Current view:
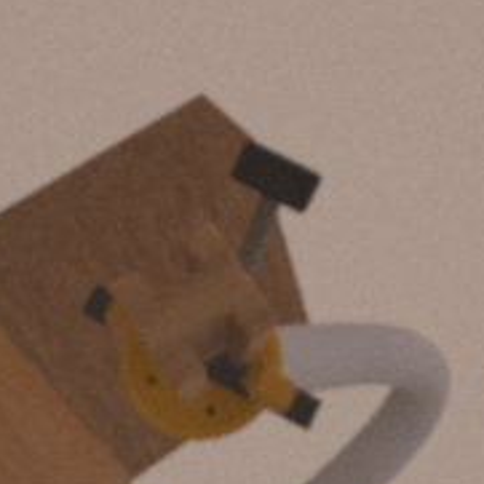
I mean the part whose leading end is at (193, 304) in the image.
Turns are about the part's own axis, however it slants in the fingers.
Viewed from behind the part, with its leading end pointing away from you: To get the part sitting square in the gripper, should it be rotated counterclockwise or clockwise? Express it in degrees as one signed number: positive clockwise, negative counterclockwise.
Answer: 28
